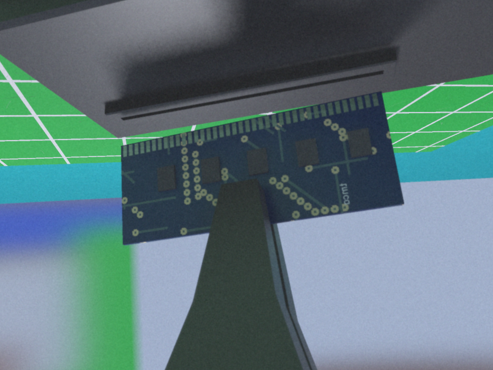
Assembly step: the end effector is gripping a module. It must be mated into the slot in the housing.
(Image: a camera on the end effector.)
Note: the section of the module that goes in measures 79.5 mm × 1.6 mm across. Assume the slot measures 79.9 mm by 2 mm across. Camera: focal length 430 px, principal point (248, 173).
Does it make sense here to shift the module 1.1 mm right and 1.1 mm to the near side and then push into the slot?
No. Swing the module's rear end 2° left and 3° to the near side, pivoting on its leading end. Turn it 3° clockwise, as seen from its rear end. Then make that move, and push it straight in.
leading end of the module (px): (241, 121)
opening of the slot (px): (243, 97)
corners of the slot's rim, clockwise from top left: (124, 117), (378, 71), (378, 74), (127, 119)
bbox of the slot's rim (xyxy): [124, 71, 378, 119]
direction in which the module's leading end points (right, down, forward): [-0.10, -0.96, 0.27]
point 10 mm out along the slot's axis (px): (245, 128)
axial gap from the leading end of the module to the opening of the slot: 7.2 mm
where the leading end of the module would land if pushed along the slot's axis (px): (240, 99)
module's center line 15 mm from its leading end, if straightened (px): (244, 169)
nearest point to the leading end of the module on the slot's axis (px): (245, 119)
